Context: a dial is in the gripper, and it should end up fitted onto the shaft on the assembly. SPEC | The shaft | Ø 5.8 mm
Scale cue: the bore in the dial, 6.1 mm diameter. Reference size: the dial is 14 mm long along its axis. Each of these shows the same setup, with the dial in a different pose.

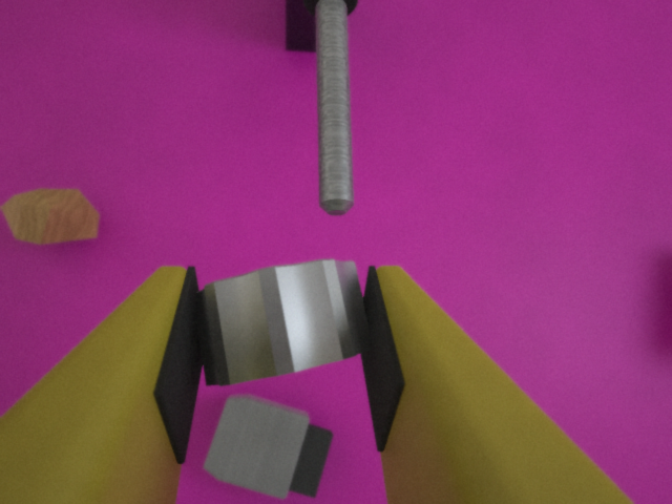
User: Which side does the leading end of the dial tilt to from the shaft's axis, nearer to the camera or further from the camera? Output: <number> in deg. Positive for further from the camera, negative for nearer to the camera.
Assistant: -2

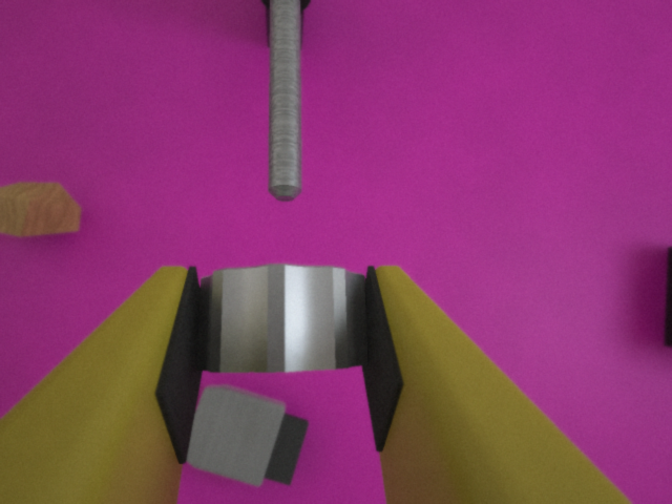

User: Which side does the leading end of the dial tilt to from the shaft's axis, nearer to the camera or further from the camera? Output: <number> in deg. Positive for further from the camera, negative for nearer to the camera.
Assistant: 0

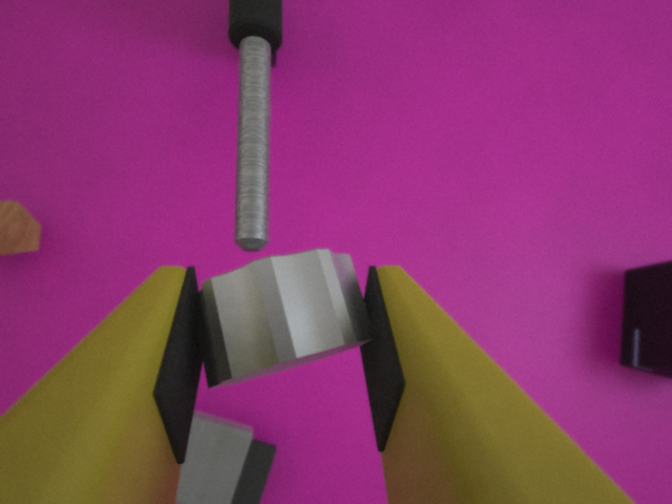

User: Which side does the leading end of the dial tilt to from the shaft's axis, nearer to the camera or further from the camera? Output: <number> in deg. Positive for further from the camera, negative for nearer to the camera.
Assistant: +6

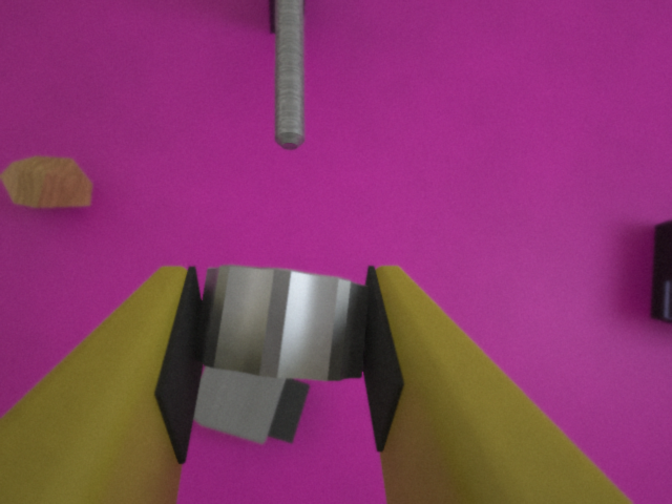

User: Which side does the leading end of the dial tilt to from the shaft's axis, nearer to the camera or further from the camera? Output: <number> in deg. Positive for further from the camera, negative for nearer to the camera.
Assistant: -3

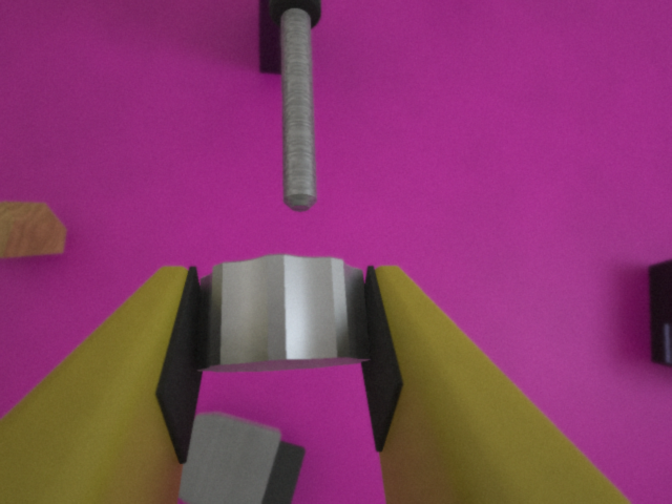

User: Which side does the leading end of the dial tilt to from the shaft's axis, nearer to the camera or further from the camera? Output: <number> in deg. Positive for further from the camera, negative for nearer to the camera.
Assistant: +2

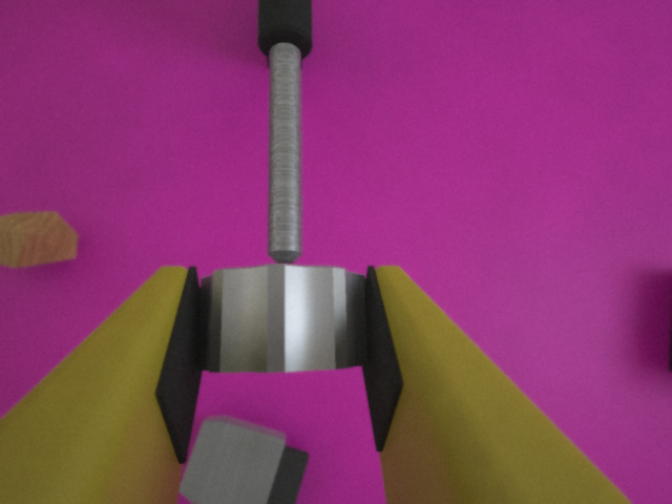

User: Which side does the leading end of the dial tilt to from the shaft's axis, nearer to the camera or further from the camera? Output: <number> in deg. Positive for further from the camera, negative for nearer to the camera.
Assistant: 0

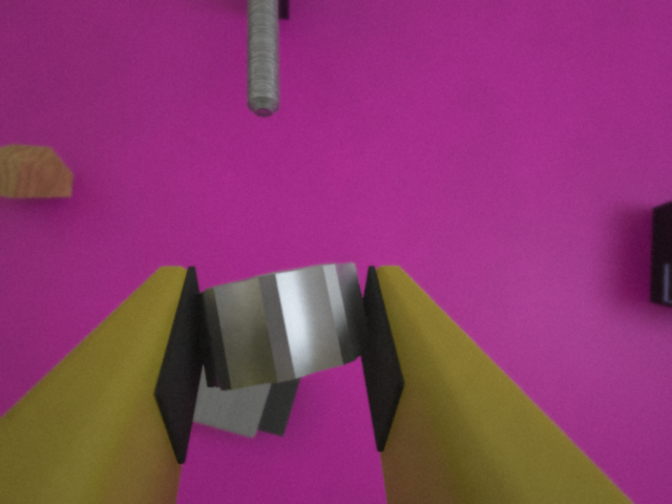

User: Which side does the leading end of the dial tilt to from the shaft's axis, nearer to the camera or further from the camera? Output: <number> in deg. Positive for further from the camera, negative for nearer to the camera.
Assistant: -4
